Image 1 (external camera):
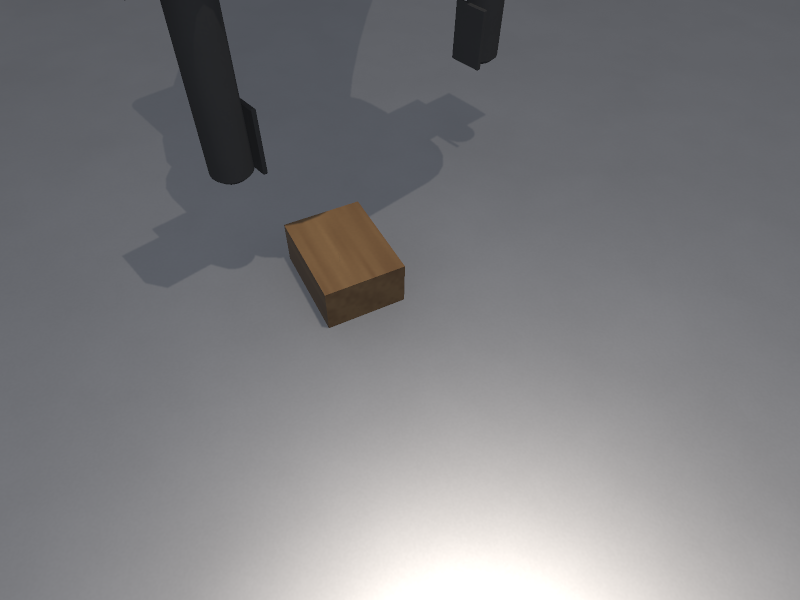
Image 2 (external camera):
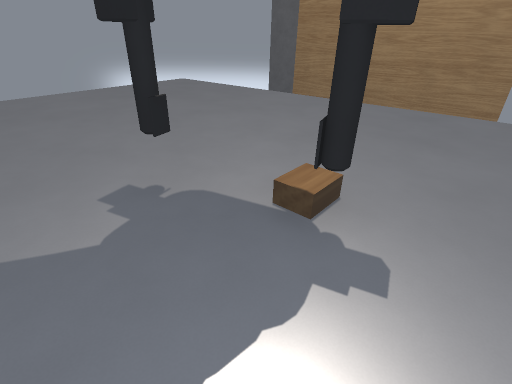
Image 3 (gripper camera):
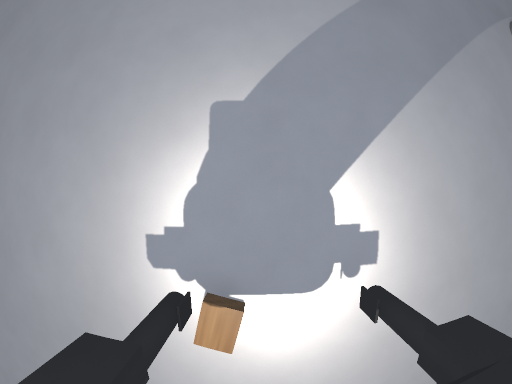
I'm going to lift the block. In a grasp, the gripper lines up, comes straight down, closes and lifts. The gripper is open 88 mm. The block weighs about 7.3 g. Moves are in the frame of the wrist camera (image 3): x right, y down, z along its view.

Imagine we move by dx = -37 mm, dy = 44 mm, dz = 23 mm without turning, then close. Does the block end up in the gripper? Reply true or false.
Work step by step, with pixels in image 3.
Open fingertips: (152, 340) and (284, 346)
Their height above the table: 11 mm
Way in: clear.
The fingers overlap it by 4 mm from their tips.
Width at the pads: 26 mm
Once gripped, the pads press on it about 5° from head-on.
Weight: about 7.3 g
Center of mass: (219, 323), 14 mm horizontally from the middle of where it's gripped
The pads can hold that.
Answer: true

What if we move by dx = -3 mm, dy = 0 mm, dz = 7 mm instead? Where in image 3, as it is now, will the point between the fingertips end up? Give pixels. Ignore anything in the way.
(271, 298)
